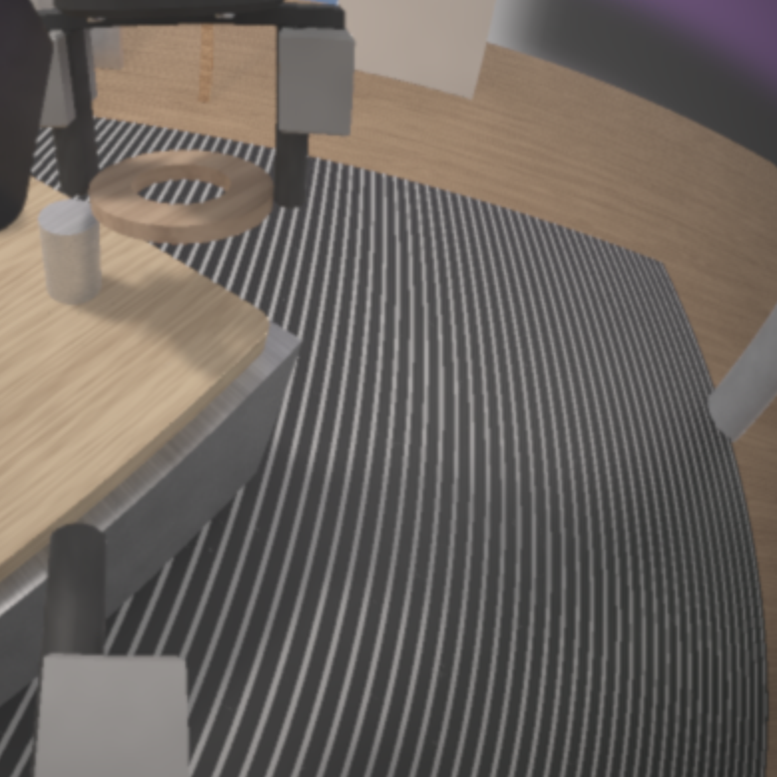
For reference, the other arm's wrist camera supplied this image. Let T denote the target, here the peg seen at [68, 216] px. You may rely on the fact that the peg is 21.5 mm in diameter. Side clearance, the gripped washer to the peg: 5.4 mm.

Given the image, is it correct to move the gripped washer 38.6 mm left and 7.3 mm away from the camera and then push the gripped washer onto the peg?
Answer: Not yet. Swing the gripped washer's back end 4° right and 9° towards the camera, pivoting on its lower end. Then make that move, and slide it straight on.
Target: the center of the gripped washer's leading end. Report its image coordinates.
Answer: (181, 199)
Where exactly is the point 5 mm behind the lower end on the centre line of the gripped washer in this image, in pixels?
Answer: (181, 185)
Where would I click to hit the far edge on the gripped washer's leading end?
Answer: (174, 165)
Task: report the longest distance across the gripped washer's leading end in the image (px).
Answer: 181 px
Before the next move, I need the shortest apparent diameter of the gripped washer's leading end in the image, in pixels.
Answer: 79 px
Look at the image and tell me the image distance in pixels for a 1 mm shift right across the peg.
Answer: 2.8
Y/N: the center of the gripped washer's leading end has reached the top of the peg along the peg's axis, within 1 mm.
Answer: no
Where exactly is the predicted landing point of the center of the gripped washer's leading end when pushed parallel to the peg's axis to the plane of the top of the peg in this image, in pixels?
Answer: (179, 228)
